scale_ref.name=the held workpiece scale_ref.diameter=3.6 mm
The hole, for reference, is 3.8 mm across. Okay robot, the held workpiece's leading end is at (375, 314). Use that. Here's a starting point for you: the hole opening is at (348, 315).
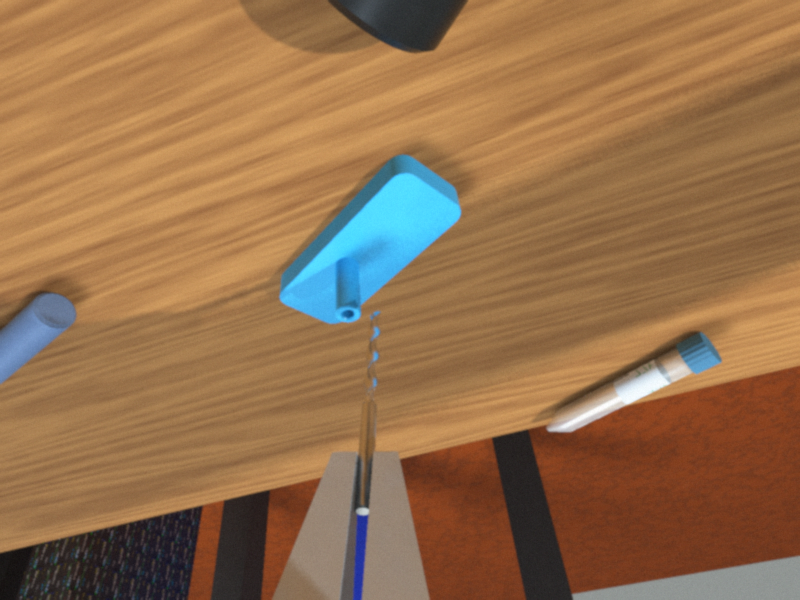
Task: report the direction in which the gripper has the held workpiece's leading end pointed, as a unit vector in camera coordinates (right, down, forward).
[0.01, -0.64, 0.77]

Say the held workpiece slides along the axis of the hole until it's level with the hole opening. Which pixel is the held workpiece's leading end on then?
(374, 297)

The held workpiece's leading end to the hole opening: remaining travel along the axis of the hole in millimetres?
6.4 mm

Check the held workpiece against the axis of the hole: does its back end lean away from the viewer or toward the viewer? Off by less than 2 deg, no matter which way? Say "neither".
Toward

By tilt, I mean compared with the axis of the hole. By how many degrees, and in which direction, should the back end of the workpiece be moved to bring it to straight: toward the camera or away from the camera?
9°, away from the camera

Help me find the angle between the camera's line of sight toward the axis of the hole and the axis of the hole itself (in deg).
50 deg

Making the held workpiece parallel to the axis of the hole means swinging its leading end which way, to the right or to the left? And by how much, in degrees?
Left, 5 deg

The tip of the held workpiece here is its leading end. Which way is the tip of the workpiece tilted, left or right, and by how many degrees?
Right, 5 degrees

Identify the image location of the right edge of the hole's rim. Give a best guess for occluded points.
(354, 314)

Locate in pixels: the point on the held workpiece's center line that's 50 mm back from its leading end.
(365, 472)

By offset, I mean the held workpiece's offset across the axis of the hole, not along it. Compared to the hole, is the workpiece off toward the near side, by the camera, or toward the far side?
Toward the near side, 7.3 mm.

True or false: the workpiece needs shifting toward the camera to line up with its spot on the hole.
False
